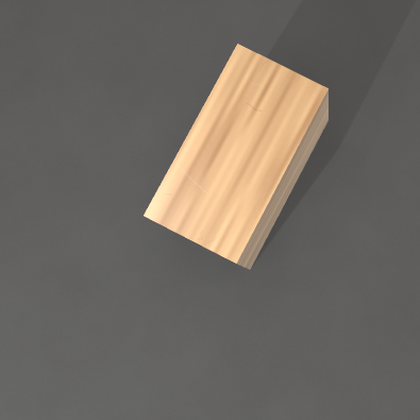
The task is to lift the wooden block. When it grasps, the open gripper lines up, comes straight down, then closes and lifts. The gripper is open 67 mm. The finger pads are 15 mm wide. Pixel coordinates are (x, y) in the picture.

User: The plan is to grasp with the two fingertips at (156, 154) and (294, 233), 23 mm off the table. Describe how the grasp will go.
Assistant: It's held firmly, and lifts cleanly.
